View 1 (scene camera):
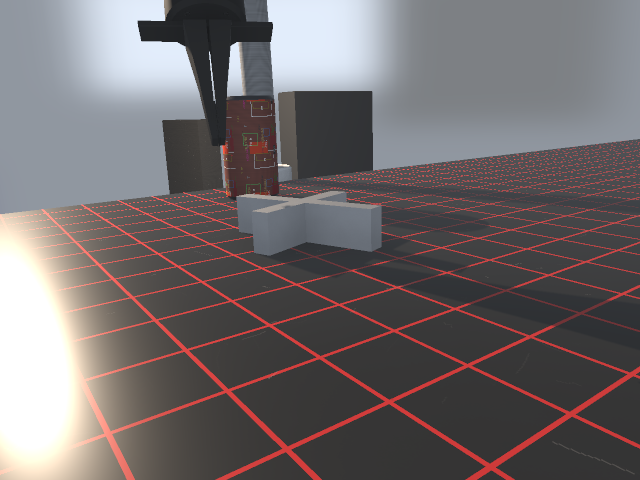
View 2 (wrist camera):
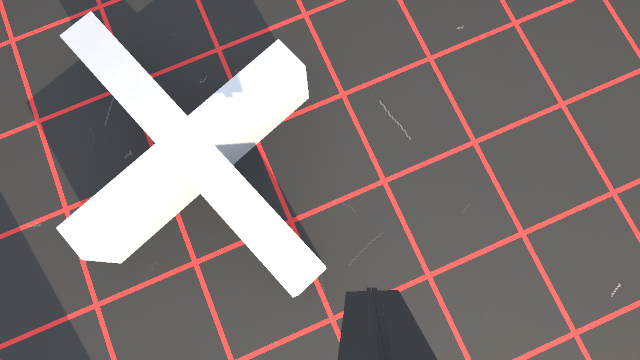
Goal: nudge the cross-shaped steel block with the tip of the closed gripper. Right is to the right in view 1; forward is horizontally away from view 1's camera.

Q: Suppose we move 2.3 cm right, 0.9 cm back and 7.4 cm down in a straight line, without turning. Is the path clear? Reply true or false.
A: false
